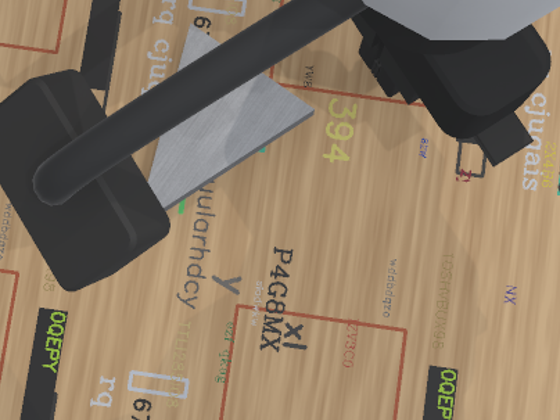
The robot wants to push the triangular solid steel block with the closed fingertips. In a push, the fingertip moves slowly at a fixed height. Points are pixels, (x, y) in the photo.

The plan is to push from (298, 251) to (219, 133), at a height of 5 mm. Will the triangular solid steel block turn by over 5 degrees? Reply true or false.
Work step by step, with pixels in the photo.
In the photo, it goes mostly up.
The center of mass is at (214, 121).
The push's line passes through the center of mass.
Pushing up, through the center of mass, slides it with almost no turn.
Answer: false
